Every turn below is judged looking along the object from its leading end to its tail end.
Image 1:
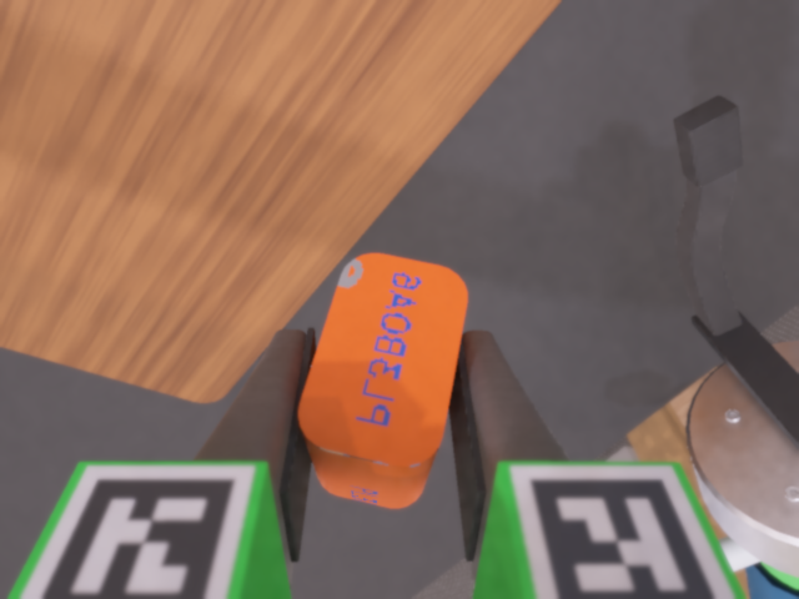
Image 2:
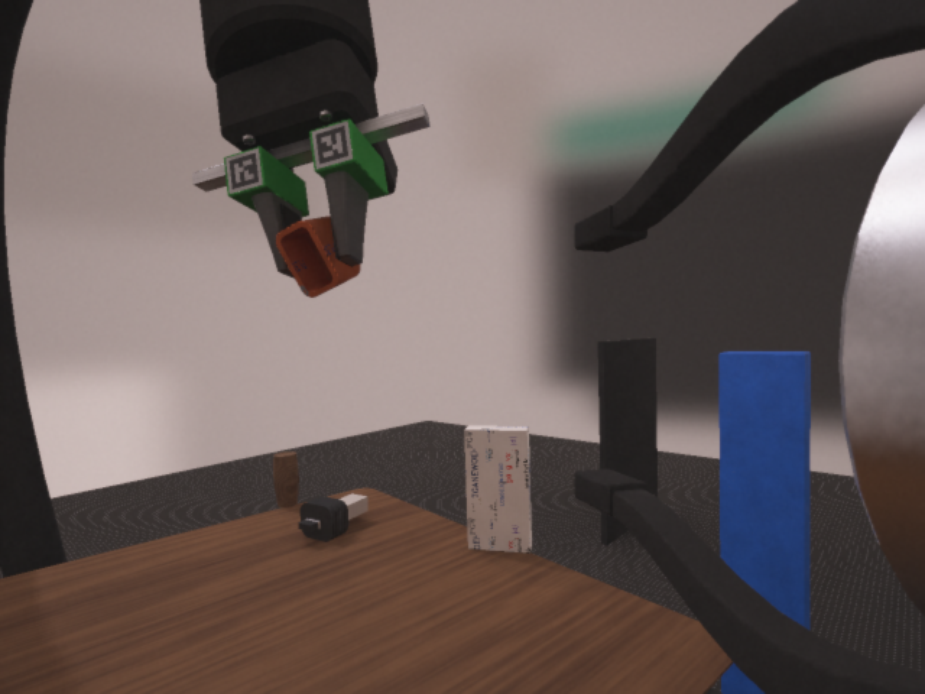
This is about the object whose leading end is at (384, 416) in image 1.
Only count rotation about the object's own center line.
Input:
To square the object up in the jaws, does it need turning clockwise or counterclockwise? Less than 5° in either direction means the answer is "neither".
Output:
clockwise
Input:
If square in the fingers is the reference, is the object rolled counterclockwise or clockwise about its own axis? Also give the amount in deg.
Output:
13° counterclockwise
